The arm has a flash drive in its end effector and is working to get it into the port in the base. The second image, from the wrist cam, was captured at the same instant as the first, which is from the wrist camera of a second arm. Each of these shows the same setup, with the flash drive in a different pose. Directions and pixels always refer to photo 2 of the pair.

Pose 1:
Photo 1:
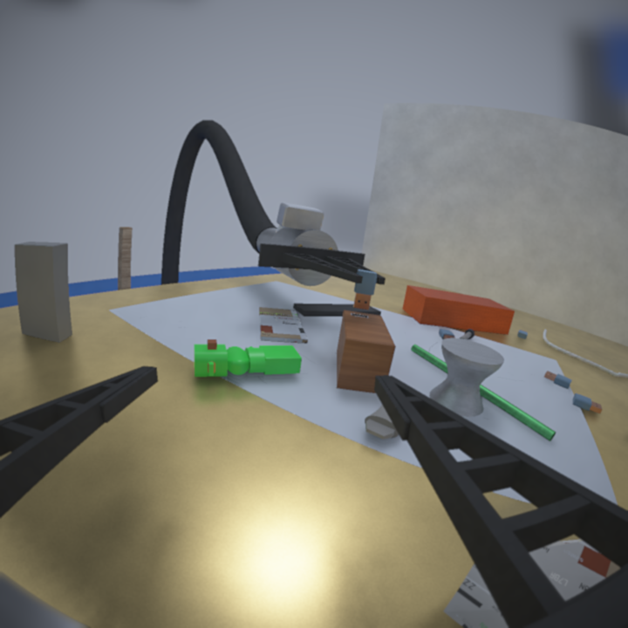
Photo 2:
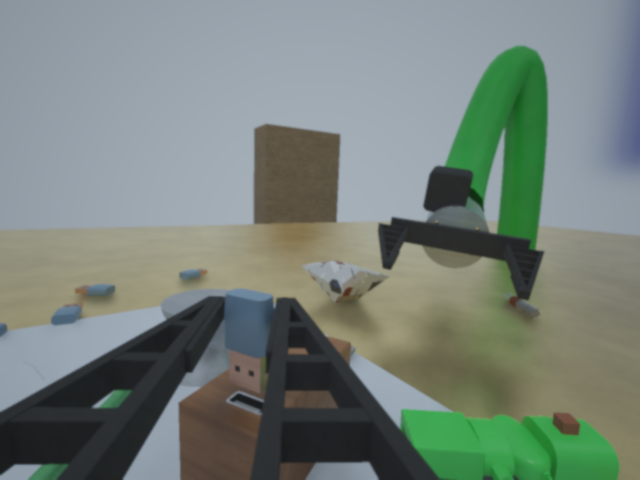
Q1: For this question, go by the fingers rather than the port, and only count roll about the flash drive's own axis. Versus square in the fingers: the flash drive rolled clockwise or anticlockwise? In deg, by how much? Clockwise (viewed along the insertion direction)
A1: 30 degrees clockwise
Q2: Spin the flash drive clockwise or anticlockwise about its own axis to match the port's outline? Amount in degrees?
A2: 0 degrees
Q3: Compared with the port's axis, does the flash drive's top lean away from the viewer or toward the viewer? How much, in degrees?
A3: 0 degrees
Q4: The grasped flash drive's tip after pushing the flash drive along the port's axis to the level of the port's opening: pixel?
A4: (248, 402)

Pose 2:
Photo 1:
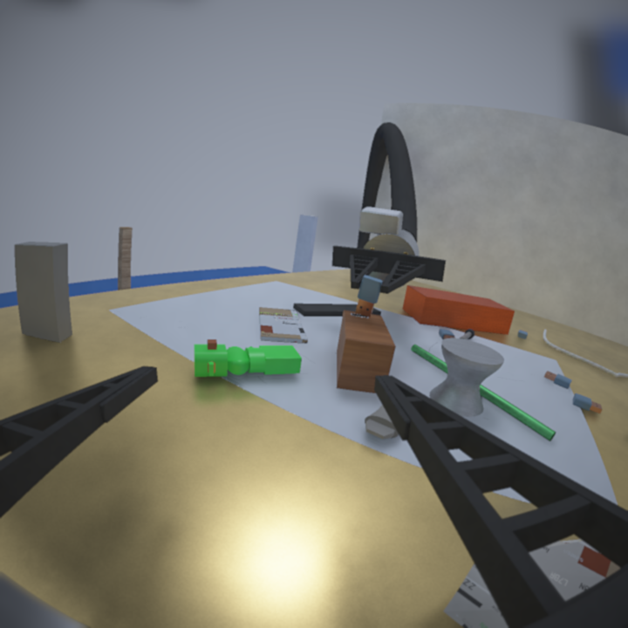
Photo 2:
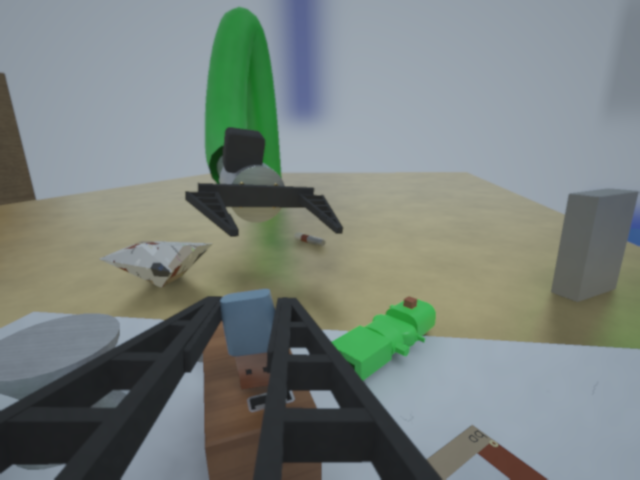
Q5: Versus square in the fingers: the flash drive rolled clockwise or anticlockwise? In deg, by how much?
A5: 0 degrees
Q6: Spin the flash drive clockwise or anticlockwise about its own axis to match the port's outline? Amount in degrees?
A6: 16 degrees anticlockwise
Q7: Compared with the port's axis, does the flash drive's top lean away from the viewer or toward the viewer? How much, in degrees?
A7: 6 degrees away
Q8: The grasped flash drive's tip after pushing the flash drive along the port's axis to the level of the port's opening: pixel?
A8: (261, 390)

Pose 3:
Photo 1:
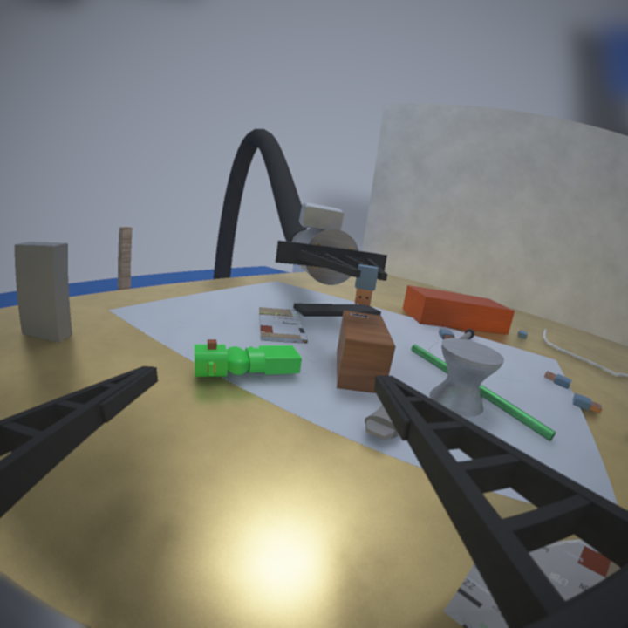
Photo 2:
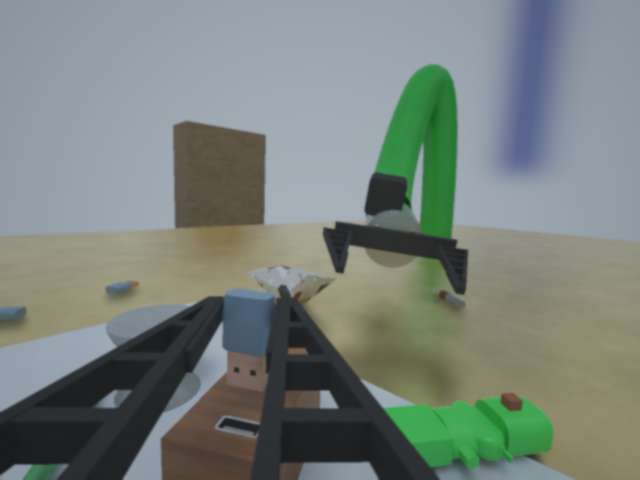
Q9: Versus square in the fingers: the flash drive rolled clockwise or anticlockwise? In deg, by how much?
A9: 16 degrees clockwise
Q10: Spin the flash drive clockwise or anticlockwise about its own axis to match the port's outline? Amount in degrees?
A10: 1 degree clockwise
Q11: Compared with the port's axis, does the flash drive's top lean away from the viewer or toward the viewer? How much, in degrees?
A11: 0 degrees
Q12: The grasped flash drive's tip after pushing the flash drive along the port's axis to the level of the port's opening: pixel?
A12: (247, 416)

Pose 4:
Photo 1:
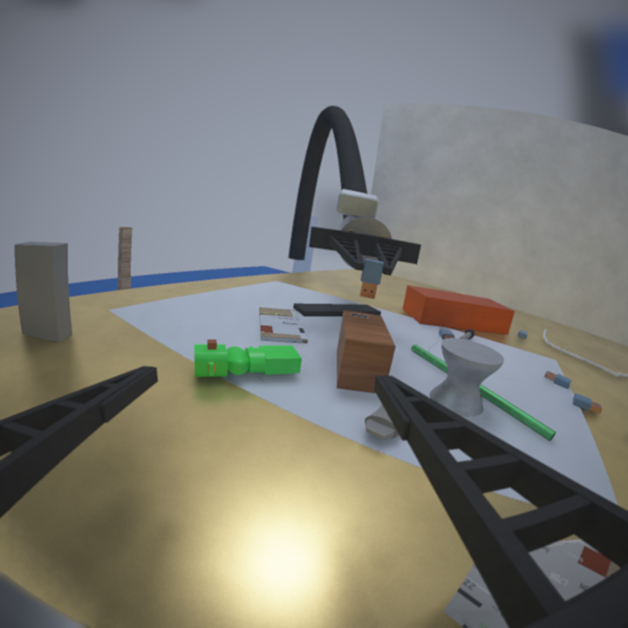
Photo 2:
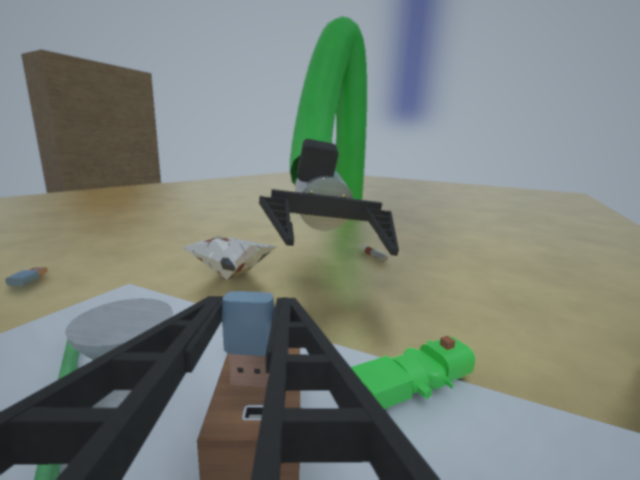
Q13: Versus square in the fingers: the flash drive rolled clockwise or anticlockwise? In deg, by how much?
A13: 6 degrees clockwise
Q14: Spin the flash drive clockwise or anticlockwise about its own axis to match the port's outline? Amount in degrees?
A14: 6 degrees anticlockwise
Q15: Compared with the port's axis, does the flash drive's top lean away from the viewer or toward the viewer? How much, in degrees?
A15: 2 degrees away
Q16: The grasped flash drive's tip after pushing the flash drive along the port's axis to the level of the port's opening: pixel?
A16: (251, 419)
